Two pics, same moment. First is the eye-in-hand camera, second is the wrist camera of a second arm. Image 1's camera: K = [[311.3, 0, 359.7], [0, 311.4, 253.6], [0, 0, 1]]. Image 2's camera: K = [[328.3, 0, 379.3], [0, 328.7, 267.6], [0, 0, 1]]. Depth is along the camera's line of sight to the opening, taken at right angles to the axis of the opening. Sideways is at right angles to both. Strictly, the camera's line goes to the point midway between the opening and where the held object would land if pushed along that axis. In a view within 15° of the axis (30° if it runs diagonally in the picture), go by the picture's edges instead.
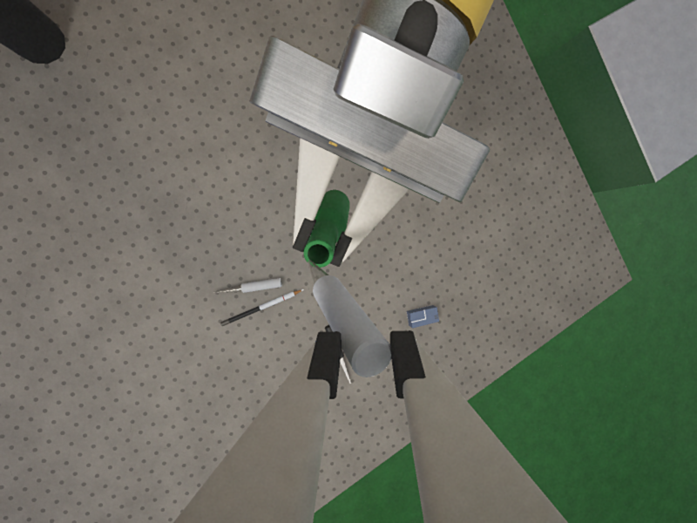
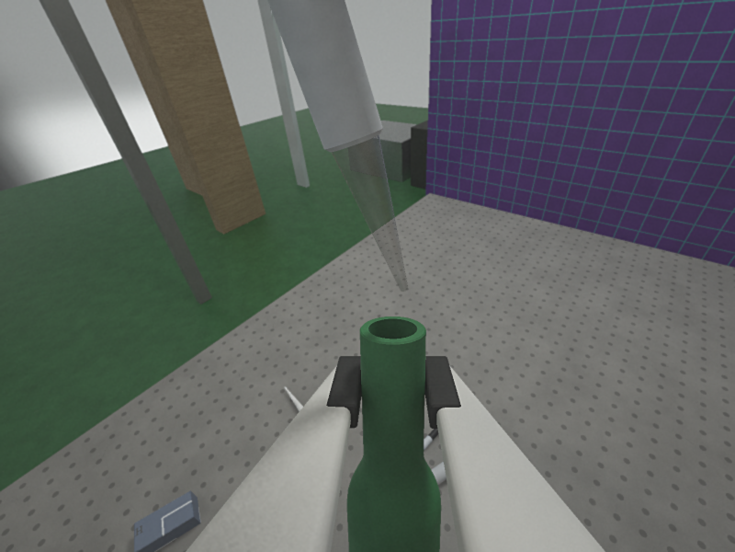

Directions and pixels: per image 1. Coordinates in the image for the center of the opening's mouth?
(318, 254)
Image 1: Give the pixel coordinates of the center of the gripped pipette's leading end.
(309, 261)
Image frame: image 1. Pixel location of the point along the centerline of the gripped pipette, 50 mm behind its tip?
(332, 296)
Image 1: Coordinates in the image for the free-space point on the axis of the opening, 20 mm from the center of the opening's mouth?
(313, 267)
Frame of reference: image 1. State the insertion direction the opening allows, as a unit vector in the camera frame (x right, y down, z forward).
[0.01, -0.39, 0.92]
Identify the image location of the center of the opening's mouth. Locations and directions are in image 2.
(392, 328)
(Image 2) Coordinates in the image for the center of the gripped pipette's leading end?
(404, 289)
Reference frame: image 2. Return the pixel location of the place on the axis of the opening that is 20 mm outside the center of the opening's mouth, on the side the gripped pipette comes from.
(392, 259)
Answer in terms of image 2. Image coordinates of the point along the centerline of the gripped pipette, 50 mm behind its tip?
(340, 100)
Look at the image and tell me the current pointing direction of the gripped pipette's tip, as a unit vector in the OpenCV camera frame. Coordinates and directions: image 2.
[0.31, 0.85, 0.42]
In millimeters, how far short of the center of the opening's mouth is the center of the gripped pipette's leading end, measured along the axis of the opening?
11.0 mm
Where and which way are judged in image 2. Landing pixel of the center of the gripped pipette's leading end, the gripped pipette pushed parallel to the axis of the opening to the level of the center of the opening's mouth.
(404, 325)
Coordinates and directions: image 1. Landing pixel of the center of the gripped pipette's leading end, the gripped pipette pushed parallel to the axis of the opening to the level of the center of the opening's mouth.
(312, 254)
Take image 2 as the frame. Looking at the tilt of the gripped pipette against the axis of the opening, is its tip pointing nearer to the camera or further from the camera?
Further
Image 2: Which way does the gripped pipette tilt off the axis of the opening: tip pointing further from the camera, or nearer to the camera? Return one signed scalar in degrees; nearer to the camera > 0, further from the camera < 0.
-14
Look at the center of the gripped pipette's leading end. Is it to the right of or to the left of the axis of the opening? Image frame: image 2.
Right
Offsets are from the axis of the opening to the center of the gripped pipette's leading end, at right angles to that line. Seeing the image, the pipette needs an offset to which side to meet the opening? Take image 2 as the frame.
The left
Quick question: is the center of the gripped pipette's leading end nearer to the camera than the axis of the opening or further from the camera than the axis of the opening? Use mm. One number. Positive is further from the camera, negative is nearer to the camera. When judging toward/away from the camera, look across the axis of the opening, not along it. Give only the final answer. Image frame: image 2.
2.0
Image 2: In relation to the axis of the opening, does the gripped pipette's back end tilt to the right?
No
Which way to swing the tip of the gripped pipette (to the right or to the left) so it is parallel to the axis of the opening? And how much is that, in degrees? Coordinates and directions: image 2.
Left, 17 degrees
